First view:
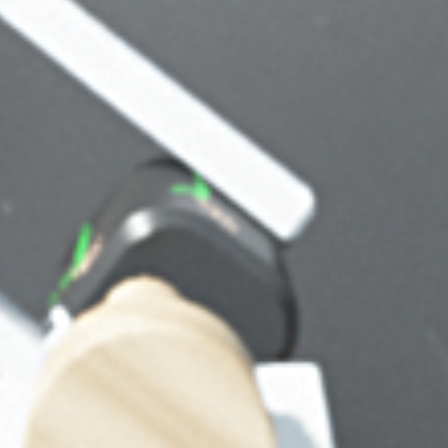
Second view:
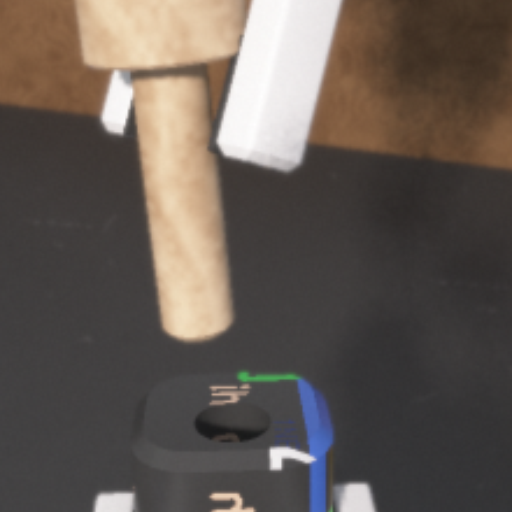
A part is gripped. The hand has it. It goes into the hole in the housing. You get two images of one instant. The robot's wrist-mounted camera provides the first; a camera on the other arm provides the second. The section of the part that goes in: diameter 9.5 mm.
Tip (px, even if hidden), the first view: [144, 323]
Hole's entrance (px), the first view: [144, 326]
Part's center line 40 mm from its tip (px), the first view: [147, 431]
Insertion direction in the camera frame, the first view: [-0.01, 0.04, 1.00]
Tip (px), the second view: [199, 329]
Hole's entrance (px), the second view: [232, 421]
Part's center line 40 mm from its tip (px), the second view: [164, 27]
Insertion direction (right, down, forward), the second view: [0.03, 0.97, 0.25]
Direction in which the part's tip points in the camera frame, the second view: [0.09, 0.96, 0.28]
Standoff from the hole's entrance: 15.5 mm
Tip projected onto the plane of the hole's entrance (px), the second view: [203, 433]
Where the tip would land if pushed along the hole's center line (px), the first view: [146, 284]

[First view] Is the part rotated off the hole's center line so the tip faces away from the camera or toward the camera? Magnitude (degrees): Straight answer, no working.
Away, 4°

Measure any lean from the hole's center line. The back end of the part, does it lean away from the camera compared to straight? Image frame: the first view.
No

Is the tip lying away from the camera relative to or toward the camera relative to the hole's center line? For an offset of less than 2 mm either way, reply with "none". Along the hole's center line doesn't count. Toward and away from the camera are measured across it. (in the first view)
Toward

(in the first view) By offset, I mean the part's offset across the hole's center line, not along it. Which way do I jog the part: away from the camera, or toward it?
away

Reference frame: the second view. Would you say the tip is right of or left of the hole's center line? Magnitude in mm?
Left, 4.1 mm

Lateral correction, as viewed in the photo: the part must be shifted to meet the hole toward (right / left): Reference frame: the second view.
Right
